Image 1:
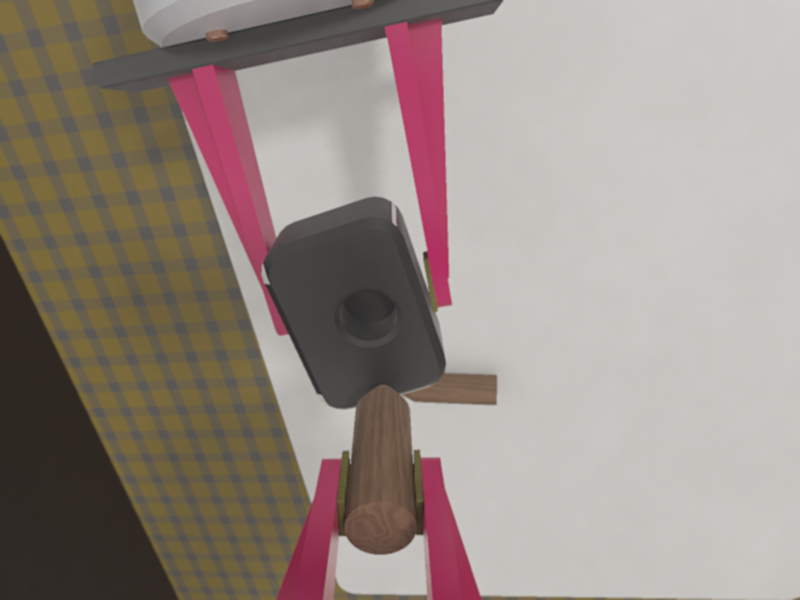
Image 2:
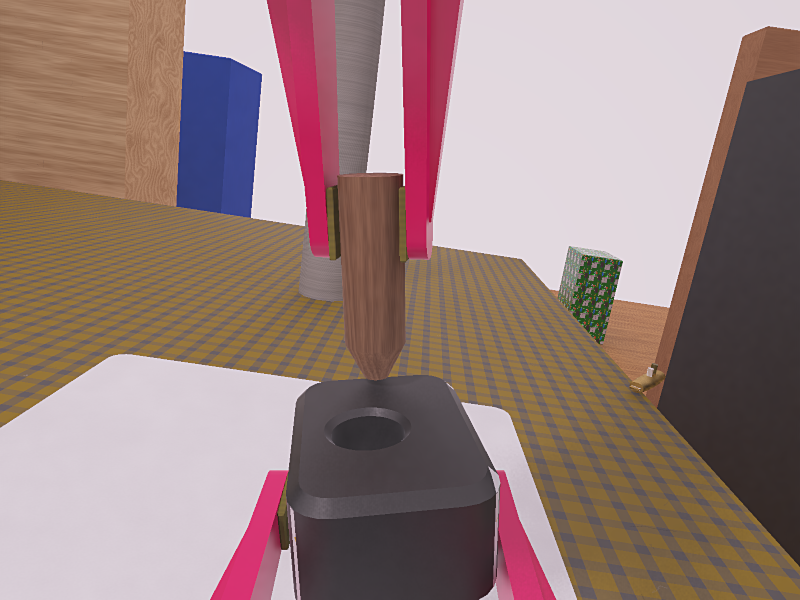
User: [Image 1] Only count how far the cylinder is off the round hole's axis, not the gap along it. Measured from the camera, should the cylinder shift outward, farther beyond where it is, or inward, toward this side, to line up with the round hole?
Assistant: Inward
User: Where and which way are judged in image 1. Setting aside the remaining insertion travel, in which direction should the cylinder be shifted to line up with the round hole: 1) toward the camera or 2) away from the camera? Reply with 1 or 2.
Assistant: 1
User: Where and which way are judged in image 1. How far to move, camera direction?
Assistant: 21.7 mm toward the camera.
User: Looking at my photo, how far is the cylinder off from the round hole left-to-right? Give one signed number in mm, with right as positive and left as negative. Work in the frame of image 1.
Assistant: +4.7 mm
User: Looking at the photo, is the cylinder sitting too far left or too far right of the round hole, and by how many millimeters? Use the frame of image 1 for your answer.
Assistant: Too far right, 4.7 mm
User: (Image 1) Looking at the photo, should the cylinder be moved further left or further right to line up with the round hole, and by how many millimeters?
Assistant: Further left, 4.7 mm
